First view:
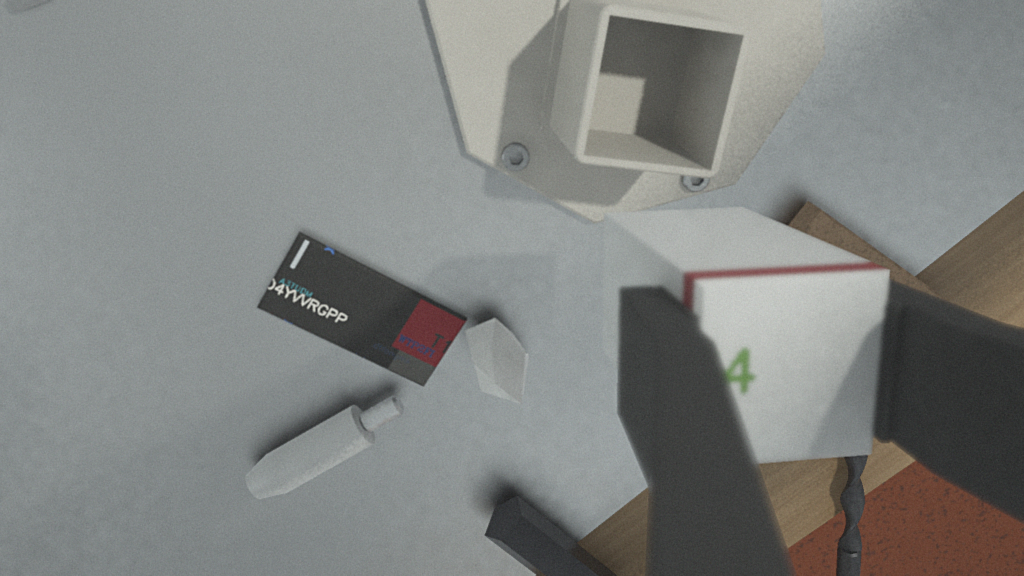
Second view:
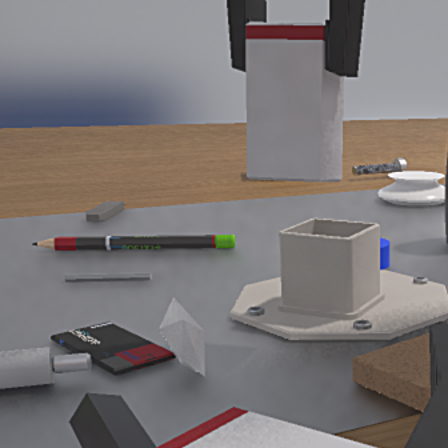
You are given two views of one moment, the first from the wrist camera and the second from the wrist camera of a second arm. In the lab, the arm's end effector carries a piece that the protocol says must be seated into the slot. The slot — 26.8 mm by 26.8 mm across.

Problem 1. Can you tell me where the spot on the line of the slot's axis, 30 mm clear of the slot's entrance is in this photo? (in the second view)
(328, 149)

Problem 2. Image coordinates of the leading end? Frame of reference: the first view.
(670, 277)

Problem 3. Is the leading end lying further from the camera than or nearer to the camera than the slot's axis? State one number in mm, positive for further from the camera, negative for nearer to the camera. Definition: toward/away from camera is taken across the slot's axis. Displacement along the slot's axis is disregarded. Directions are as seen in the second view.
-26.4

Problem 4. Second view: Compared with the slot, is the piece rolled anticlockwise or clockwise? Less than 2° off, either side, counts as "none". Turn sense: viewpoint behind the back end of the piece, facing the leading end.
anticlockwise

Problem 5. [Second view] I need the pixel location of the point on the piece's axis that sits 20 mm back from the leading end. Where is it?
(296, 121)

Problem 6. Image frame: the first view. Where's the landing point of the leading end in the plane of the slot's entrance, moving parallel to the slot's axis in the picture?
(638, 237)

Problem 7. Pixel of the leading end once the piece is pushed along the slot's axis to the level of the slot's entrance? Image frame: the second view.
(298, 243)

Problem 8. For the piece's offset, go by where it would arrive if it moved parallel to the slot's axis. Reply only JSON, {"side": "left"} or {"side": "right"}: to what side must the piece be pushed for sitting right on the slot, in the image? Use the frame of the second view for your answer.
{"side": "right"}

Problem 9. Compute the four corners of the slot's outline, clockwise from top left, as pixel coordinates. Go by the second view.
(283, 231), (314, 218), (375, 224), (347, 237)

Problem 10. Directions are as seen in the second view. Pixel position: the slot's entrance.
(330, 227)

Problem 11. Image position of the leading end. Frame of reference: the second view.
(295, 180)

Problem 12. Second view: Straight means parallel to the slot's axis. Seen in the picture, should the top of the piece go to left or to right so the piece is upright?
left

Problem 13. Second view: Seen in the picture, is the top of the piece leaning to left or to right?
right

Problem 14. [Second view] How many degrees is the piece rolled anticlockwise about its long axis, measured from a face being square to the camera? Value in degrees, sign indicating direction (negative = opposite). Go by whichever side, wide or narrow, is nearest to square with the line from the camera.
-19

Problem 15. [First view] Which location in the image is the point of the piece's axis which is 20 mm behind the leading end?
(708, 308)

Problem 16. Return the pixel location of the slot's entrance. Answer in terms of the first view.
(662, 96)

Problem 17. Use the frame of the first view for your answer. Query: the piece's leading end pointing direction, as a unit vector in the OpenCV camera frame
[-0.13, -0.26, 0.96]

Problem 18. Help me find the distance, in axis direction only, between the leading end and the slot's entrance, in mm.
22.3

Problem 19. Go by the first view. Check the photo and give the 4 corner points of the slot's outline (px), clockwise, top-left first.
(609, 14), (744, 34), (711, 170), (583, 155)

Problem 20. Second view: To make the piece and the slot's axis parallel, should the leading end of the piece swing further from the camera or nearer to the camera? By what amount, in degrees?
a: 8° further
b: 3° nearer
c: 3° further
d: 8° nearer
a

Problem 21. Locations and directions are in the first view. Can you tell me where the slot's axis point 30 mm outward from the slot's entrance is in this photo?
(716, 130)
